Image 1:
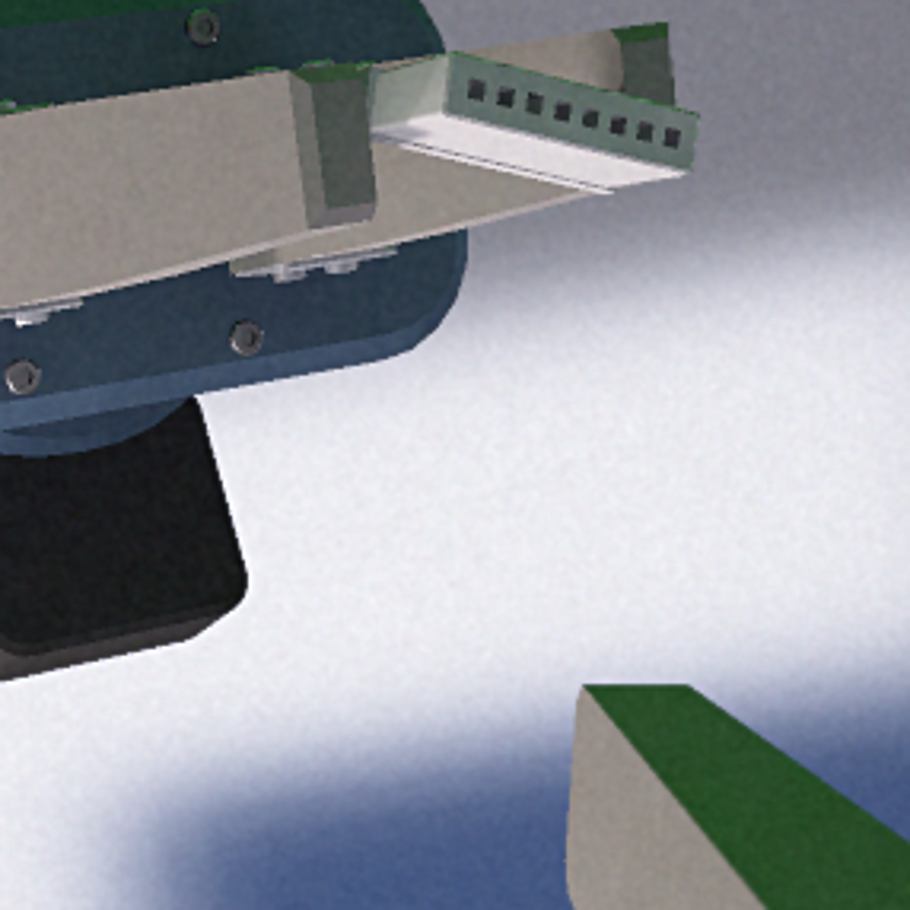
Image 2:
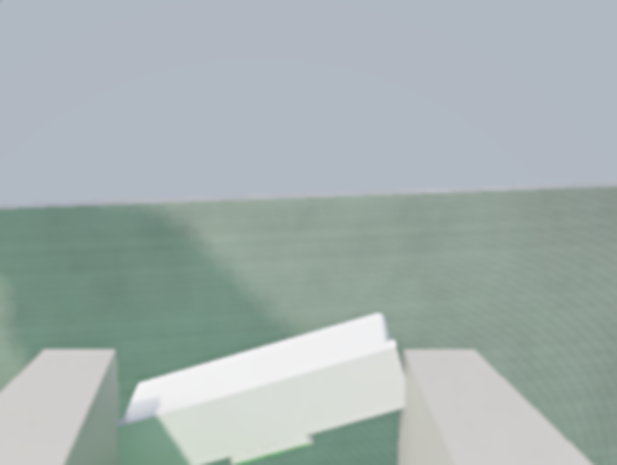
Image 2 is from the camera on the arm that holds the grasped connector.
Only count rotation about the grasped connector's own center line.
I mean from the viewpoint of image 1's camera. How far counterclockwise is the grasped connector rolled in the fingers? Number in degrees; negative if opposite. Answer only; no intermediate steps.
-17.6
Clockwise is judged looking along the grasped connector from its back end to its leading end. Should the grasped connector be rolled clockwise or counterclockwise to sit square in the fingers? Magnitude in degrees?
clockwise, 17.6°
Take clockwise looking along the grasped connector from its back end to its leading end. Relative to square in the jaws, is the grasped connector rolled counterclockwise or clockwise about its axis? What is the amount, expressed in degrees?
counterclockwise, 17.6°
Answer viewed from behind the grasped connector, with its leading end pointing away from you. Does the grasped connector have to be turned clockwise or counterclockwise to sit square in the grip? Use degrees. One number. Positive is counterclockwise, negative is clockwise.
-17.6
